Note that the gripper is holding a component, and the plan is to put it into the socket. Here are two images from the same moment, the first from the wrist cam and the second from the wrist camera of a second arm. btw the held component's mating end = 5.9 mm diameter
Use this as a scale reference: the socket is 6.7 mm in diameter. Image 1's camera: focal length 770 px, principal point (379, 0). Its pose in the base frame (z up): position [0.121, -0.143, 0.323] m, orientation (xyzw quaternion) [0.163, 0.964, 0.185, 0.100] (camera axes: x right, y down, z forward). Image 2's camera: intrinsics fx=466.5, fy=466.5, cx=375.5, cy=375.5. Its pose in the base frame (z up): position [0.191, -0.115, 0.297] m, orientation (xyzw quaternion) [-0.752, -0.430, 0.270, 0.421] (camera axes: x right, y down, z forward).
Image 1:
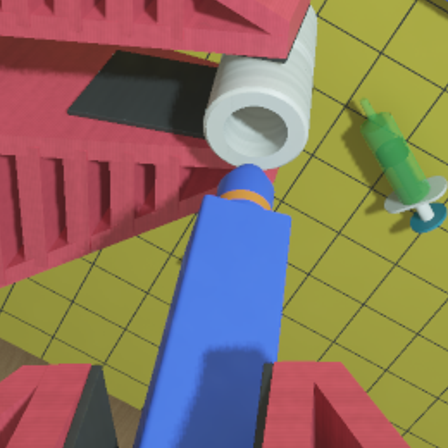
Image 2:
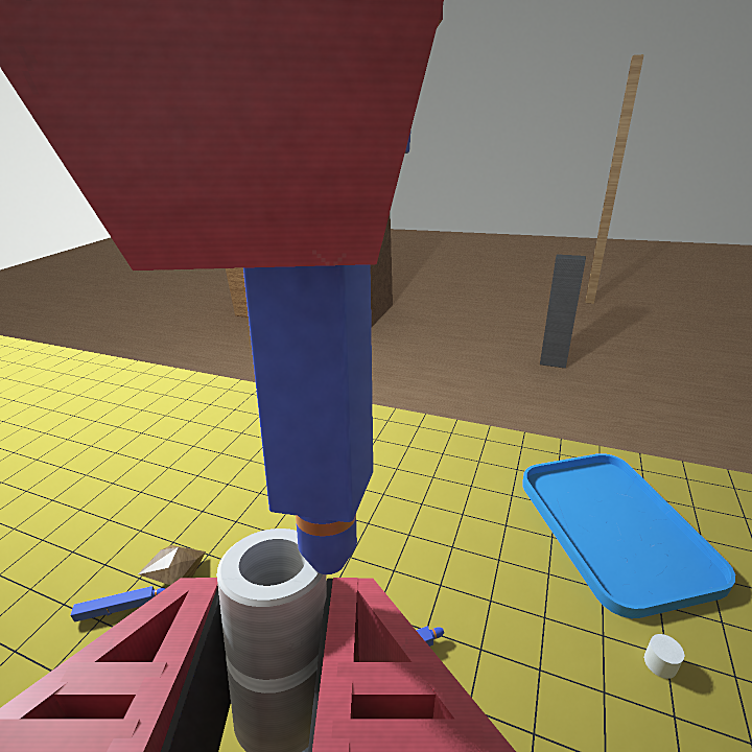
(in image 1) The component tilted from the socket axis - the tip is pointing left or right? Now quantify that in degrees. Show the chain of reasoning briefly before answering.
Tip at (249, 175)
20 mm back along its center line: (220, 330)
If it were straight, that would be at (220, 337)
The difference has a component of 1.8 px left
At about 11.98 px/mm, that's 1.8 / 11.98 = 0.2 mm
Its back end leans asin(0.2 / 20) = 1° that way, so its tip points right
=> 1° right

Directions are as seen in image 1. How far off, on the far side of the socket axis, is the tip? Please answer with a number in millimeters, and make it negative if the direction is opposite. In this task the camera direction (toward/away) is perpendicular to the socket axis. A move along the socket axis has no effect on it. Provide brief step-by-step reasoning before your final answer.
Image 1: tip at (249, 175), socket at (255, 132)
Image 2: tip at (328, 562), socket at (272, 560)
Let g be the gap along the axis, d the offset away from image 1's camera, and s the offset to the right in image 1
s ≈ 0.1 mm
In image 1 it looks 4.7 mm out along the axis: 0.63 g + 0.78 d = 4.7
In image 2 it looks -1.0 mm out along the axis: 0.75 g - 0.21 d + 0.62 s = -1.0
Solving: g = 0.2 mm, d = 5.8 mm
=> +5.8

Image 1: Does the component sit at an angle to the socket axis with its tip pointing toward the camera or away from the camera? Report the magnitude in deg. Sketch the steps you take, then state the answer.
Tip at (249, 175)
20 mm back along its center line: (220, 330)
If it were straight, that would be at (220, 337)
The difference has a component of 6.4 px toward the camera
At about 7.93 px/mm, that's 6.4 / 7.93 = 0.8 mm
Its back end leans asin(0.8 / 20) = 2° that way, so its tip points away from the camera
=> 2° away

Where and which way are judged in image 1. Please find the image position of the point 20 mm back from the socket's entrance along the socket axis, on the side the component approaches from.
(227, 287)

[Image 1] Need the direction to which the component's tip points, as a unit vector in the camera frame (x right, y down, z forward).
[-0.03, -0.44, 0.90]

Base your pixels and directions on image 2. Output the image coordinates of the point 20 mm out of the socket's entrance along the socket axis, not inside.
(262, 378)

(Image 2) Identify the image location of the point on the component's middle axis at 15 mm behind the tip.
(321, 430)

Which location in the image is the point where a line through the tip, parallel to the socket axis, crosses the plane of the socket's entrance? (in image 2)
(328, 564)

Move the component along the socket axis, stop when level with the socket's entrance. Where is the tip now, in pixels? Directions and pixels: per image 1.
(249, 174)
